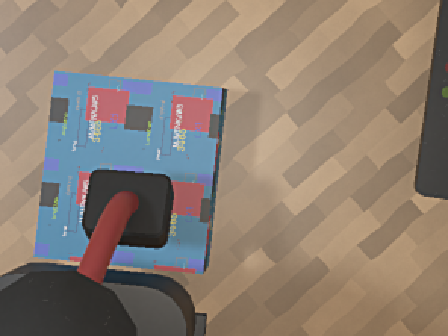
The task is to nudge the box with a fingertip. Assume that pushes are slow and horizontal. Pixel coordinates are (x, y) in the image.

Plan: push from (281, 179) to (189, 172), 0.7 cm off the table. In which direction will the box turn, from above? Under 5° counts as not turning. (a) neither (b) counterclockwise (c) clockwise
a
